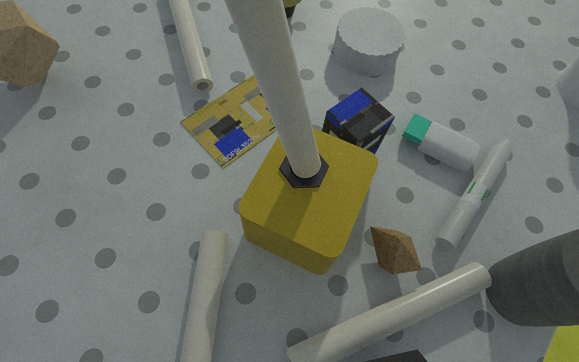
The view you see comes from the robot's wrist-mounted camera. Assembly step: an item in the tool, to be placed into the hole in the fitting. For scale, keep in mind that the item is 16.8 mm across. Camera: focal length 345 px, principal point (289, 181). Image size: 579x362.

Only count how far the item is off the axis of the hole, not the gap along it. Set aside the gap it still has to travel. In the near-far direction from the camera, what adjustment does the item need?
Move it farther from the camera.

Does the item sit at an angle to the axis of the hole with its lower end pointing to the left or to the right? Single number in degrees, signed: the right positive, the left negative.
14

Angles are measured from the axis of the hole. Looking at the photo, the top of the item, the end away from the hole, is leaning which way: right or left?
left

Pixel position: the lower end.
(306, 164)

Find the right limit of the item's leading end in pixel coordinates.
(320, 165)

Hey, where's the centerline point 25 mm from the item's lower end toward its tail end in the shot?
(298, 140)

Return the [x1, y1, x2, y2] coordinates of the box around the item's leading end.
[291, 152, 320, 177]

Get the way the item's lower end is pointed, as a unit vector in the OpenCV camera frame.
[0.20, 0.44, 0.88]

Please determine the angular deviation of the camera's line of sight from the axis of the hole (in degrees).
29

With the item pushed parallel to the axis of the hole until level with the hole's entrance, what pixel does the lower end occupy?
(305, 168)

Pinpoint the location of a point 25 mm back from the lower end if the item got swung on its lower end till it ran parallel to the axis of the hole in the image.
(310, 140)

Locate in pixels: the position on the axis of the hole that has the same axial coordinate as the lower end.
(305, 162)
